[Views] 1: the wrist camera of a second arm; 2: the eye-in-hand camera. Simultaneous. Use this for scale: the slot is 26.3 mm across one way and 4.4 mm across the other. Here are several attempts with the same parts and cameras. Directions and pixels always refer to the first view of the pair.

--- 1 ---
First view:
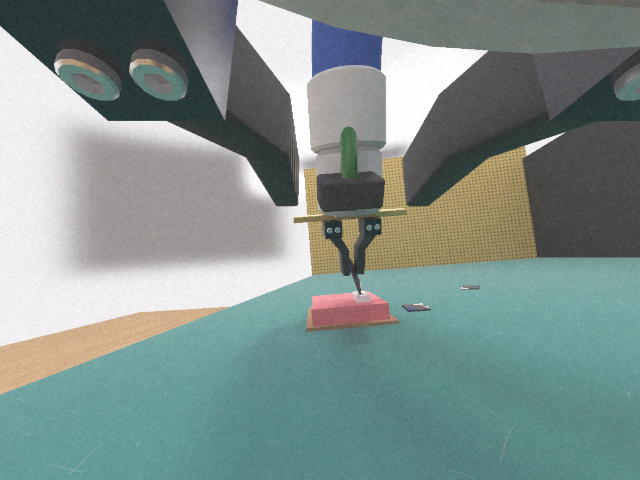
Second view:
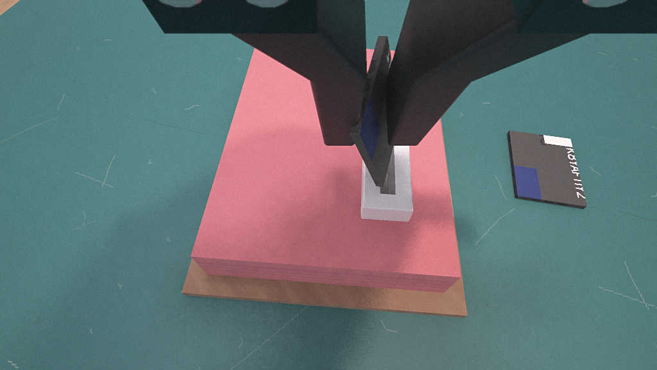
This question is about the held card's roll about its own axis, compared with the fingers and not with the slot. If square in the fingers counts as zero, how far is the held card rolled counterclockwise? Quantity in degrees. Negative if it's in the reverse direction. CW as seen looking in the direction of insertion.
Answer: -17
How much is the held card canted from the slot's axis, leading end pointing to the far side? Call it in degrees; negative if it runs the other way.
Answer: 16
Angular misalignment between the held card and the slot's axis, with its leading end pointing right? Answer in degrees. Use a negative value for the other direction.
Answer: 14
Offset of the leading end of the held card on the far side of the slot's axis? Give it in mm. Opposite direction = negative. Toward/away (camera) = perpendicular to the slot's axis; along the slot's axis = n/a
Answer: 0.2
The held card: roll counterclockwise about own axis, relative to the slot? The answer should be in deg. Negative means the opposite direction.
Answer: -14
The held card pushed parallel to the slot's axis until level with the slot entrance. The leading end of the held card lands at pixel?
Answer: x=360, y=293
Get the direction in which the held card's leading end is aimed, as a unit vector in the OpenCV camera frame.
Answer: [0.36, 0.92, 0.15]
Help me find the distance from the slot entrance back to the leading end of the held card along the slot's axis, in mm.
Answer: 3.7

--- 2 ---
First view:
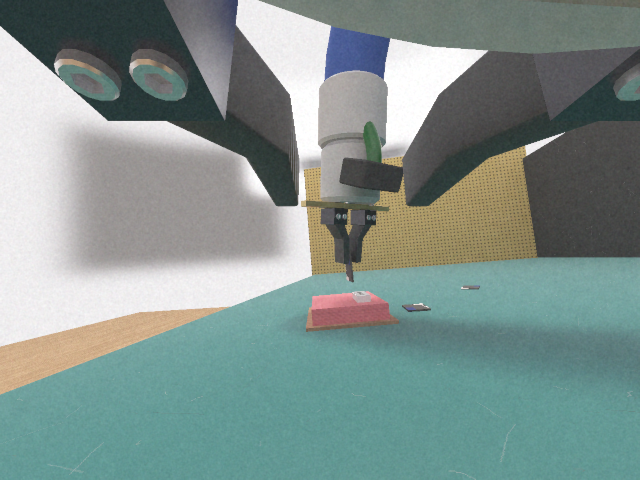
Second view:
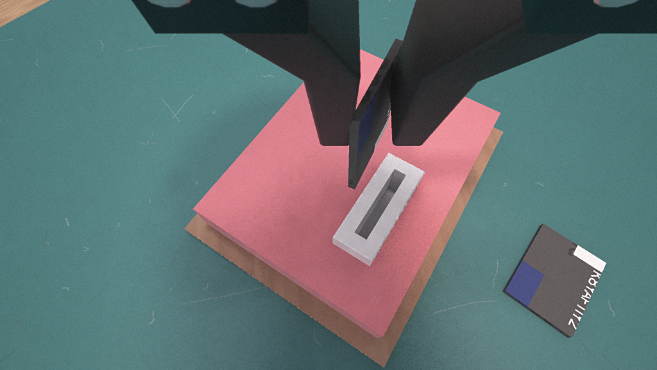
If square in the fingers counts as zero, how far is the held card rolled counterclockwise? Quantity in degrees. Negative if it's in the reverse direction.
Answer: -26
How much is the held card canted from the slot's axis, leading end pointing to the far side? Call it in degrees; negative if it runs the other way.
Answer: 3
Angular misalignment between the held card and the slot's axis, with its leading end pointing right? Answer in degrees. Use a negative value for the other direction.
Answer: 1
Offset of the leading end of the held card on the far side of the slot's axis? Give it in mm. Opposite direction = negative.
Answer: 4.0
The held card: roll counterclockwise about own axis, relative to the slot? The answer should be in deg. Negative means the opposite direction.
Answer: 6
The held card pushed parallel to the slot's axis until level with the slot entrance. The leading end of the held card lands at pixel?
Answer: x=351, y=293
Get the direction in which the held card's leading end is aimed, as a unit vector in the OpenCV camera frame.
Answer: [0.10, 0.99, -0.04]
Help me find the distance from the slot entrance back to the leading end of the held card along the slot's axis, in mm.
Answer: 13.4

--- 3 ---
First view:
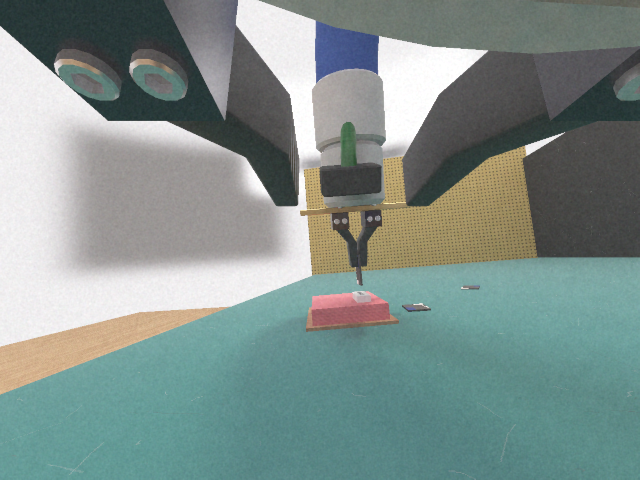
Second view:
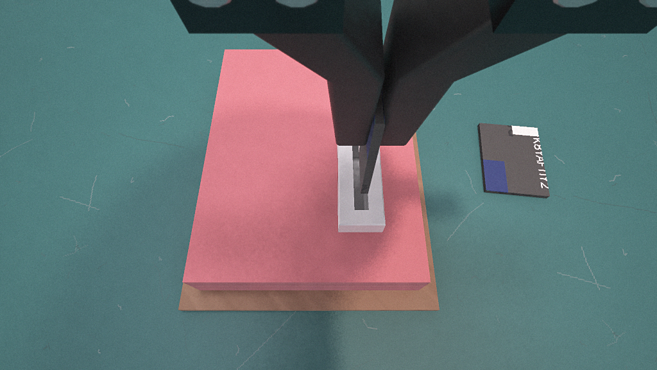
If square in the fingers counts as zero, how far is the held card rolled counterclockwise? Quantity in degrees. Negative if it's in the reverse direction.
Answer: 0
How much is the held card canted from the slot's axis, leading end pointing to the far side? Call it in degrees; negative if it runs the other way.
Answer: 0
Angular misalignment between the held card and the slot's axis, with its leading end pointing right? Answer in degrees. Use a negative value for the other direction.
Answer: 0
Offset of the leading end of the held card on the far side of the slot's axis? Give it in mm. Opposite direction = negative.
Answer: 0.0
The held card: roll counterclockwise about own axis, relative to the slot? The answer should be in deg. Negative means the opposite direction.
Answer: 0
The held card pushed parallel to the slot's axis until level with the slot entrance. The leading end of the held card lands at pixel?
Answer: x=360, y=293
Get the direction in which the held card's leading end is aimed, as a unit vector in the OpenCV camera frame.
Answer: [0.08, 0.99, -0.08]
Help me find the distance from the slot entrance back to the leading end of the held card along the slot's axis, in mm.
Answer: 9.2

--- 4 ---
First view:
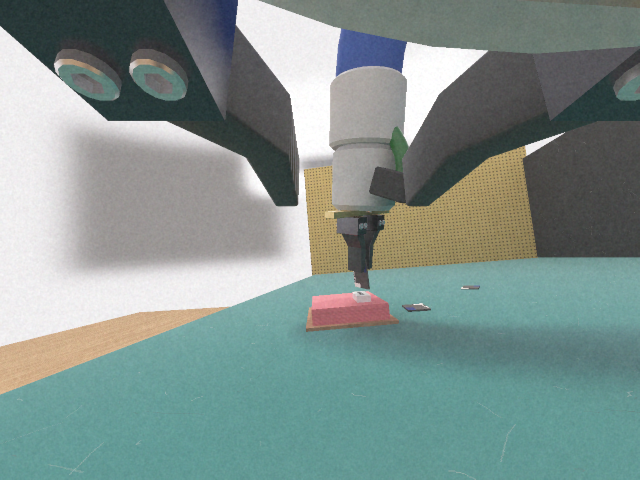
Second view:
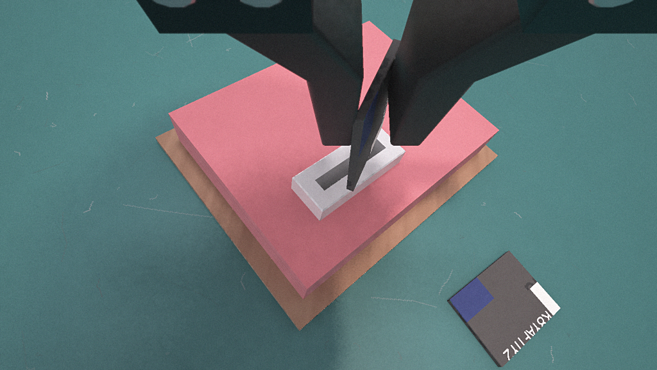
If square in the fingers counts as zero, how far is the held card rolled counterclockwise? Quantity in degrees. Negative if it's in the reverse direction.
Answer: -24
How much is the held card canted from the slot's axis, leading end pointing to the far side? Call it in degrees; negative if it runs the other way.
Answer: 8
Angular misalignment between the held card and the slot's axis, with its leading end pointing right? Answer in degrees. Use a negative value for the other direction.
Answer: 2
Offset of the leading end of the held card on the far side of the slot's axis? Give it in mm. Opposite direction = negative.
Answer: 1.9
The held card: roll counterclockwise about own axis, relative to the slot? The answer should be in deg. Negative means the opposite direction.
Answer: 26
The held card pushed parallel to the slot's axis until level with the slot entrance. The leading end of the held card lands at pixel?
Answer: x=362, y=292
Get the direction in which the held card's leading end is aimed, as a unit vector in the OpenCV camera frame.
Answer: [0.13, 0.99, 0.06]
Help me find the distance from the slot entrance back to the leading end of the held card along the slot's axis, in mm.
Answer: 5.4
